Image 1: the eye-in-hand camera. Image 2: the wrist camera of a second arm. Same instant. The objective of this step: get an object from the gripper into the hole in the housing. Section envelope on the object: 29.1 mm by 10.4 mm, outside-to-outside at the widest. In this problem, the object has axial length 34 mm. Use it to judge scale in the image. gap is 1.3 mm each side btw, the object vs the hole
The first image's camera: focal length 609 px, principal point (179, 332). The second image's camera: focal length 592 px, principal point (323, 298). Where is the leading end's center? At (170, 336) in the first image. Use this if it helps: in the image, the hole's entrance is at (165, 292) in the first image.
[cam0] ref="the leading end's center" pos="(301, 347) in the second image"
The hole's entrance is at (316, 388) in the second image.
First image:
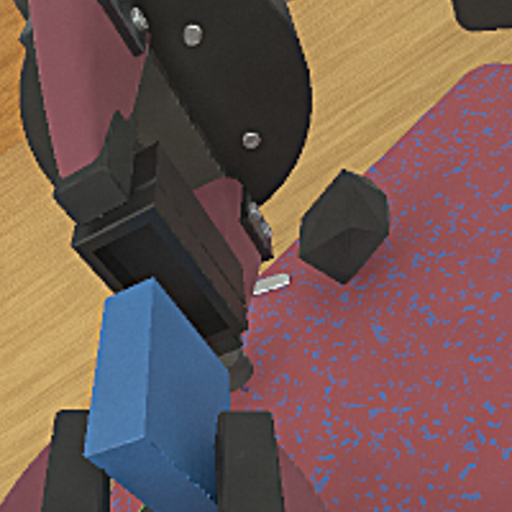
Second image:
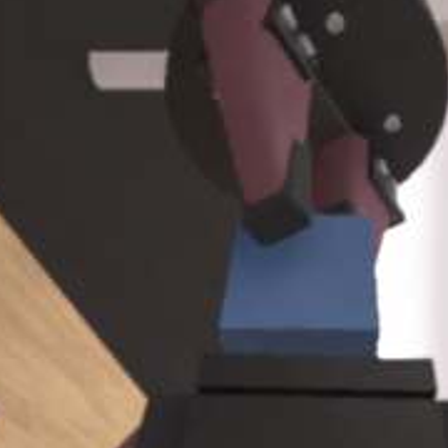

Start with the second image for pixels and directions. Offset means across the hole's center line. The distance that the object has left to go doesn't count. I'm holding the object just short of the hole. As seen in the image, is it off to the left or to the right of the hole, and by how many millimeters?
To the left, 3.1 mm
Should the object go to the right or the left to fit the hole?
It should go to the right.
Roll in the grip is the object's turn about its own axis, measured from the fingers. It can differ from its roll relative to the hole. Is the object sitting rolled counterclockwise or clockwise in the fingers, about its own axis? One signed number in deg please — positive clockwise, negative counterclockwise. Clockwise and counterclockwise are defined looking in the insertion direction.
-31
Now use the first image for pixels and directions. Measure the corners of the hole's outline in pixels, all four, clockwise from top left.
(91, 251), (149, 222), (230, 328), (178, 349)
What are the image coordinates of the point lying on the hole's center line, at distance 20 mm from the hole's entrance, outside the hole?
(162, 367)
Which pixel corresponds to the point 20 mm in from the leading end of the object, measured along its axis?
(168, 420)
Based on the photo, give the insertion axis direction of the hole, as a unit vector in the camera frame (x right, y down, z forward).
[0.01, -0.72, 0.70]
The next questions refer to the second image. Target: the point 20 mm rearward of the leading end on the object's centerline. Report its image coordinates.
(304, 273)
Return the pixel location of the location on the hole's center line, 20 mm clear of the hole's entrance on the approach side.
(318, 305)
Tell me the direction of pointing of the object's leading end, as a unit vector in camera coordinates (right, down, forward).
[-0.01, 0.71, -0.70]
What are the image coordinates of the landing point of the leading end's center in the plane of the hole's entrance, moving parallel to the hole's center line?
(299, 389)
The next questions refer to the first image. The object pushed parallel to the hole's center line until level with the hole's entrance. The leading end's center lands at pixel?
(171, 302)
